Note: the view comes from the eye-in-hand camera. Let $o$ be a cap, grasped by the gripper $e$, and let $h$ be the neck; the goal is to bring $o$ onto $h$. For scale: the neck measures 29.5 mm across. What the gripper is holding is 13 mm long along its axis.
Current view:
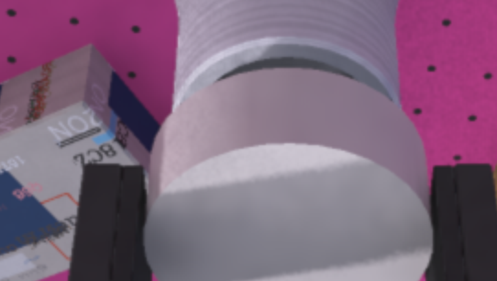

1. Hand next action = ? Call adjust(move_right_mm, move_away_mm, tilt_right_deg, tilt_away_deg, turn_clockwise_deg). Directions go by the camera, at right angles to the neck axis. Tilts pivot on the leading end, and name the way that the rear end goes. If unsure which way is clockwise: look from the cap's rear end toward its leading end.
adjust(-0.2, 0.1, 0, 0, 0)

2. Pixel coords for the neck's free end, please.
[287, 129]

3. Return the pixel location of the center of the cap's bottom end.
[288, 170]

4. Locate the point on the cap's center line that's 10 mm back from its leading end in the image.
[288, 231]

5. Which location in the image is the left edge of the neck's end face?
[176, 129]

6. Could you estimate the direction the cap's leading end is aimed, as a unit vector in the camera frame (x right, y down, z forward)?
[-0.02, -0.78, 0.63]

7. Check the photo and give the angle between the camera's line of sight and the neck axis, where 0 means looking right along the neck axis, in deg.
44.0 deg

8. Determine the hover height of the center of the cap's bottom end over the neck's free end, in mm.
7 mm

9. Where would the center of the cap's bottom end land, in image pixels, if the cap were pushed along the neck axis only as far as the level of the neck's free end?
[288, 129]
